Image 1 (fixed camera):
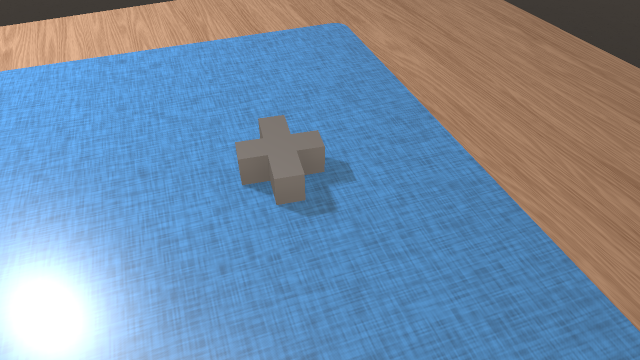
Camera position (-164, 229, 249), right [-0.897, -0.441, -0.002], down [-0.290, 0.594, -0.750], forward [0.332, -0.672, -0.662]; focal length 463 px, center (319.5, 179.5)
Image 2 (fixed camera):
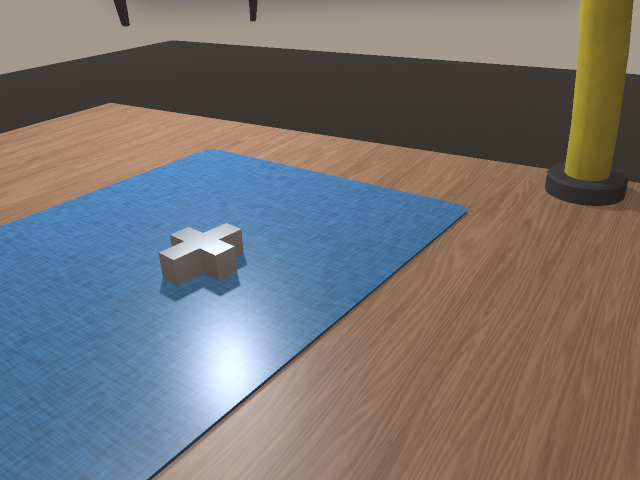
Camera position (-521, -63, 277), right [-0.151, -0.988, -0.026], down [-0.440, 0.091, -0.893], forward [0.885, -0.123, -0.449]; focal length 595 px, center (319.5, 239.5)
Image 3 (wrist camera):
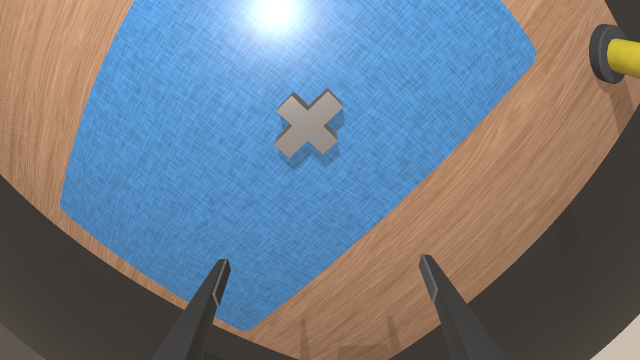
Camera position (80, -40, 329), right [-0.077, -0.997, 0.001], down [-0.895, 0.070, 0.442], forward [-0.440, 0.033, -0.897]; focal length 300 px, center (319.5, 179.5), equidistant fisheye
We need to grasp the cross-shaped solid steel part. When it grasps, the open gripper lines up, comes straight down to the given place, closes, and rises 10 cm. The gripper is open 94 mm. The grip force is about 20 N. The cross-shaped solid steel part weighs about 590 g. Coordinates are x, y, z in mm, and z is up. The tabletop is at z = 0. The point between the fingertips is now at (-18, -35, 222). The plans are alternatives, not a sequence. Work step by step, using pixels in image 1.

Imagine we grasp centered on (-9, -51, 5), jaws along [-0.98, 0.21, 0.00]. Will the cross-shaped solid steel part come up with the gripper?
Open fingertips: (262, 127) and (346, 168)
Their height above the table: 5 mm
Way in: clear.
The fingers overlap it by 22 mm from their tips.
They meet a corner or a slope.
That's too steep for friction to hold.
Answer: No

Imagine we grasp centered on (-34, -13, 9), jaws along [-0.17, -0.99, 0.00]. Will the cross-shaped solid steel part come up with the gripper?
Open fingertips: (268, 212) and (340, 148)
Their height above the table: 9 mm
Way in: clear.
The fingers overlap it by 18 mm from their tips.
They meet a corner or a slope.
That's too steep for friction to hold.
Answer: No
